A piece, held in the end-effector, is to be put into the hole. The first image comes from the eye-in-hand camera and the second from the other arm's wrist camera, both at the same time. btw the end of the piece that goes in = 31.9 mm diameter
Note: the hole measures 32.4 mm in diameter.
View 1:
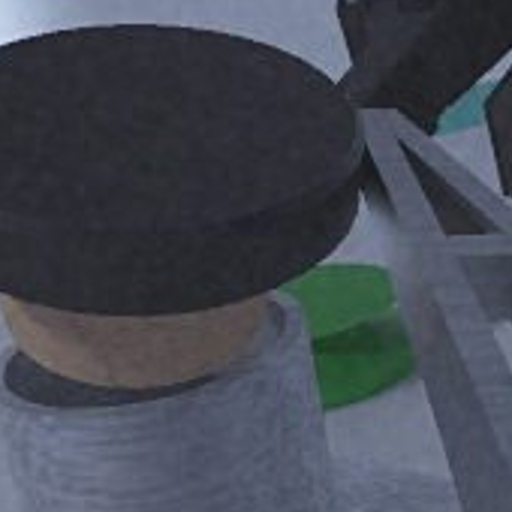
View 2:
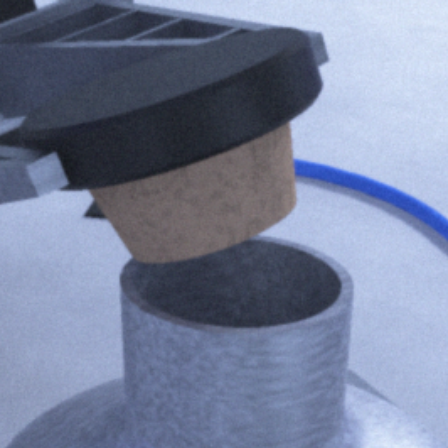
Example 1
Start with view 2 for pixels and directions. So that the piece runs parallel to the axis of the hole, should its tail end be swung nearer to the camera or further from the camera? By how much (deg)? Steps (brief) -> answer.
If it were straight, the piece would be seen about 68° from end-on
It's seen about 75° from end-on
Its tail end leans 75 - 68 = 7° further from the camera, so its leading end points nearer to the camera
Answer: 7° nearer

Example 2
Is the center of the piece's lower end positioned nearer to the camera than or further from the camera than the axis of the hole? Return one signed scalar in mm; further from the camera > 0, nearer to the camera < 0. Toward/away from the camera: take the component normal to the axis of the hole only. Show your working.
View 2: leading end at (213, 225), hole at (238, 279)
View 1: leading end at (133, 305), hole at (144, 343)
Let g be the gap along the axis, d the offset away from view 2's camera, and s the offset to the right in view 2
s ≈ -3.9 mm
In view 2 it looks 8.1 mm out along the axis: 0.91 g + 0.42 d = 8.1
In view 1 it looks 4.1 mm out along the axis: 0.94 g - 0.26 d + 0.24 s = 4.1
Solving: g = 6.7 mm, d = 4.8 mm
Answer: 4.8

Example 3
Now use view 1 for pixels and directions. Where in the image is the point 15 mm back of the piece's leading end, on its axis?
(133, 182)

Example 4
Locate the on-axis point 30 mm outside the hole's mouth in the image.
(84, 83)

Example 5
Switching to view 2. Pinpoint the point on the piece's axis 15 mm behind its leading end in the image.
(180, 130)

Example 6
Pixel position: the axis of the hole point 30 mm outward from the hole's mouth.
(242, 82)

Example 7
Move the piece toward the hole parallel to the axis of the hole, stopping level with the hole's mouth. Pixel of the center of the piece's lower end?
(213, 266)

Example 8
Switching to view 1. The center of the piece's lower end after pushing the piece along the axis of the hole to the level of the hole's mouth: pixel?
(146, 363)
